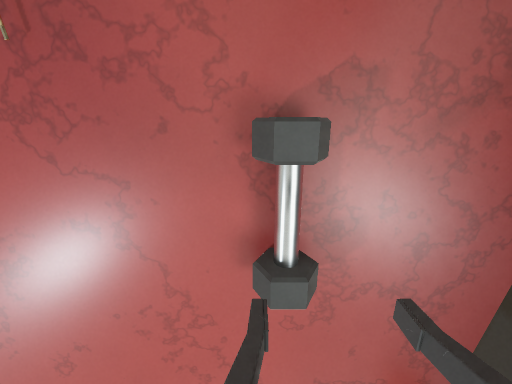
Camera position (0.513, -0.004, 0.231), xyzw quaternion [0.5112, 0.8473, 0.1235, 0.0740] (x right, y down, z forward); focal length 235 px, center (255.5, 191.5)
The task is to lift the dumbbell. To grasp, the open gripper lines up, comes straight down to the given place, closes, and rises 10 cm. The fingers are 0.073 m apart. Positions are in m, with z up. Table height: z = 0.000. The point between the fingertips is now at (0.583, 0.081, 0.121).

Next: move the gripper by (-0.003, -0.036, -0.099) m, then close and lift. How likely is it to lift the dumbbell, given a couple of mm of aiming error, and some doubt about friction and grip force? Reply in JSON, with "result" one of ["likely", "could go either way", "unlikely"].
{"result": "likely"}

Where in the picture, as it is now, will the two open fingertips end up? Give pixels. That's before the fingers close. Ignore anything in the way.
(230, 212) and (307, 212)

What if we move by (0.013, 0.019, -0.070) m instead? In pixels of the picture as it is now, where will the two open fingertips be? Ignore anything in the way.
(275, 267) and (358, 266)

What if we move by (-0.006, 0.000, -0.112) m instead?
(264, 220) and (335, 220)

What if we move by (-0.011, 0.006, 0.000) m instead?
(285, 297) and (414, 297)

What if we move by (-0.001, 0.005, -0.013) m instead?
(273, 293) and (390, 293)
